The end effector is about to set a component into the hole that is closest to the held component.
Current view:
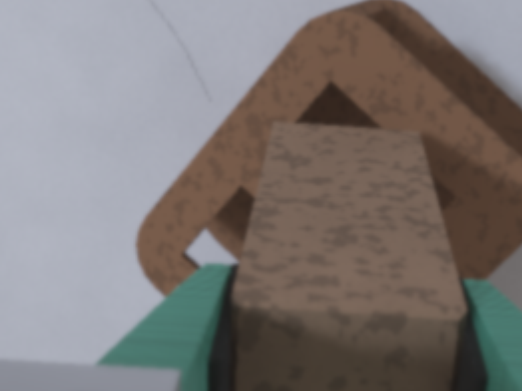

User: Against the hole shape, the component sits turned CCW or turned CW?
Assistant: CCW

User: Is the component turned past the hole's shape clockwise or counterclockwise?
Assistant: counterclockwise

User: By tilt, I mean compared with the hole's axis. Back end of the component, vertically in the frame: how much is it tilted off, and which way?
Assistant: 4°, down

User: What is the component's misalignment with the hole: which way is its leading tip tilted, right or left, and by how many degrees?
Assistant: Left, 15 degrees

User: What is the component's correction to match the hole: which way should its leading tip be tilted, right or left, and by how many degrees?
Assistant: Right, 15 degrees

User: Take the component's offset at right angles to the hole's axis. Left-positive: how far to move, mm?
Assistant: -1.2 mm

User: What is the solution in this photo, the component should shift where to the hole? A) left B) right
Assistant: B

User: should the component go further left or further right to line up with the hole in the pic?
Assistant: further right

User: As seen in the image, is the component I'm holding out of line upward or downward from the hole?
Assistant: upward

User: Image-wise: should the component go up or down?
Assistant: Down

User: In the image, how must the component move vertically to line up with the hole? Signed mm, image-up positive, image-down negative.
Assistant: -3.0 mm
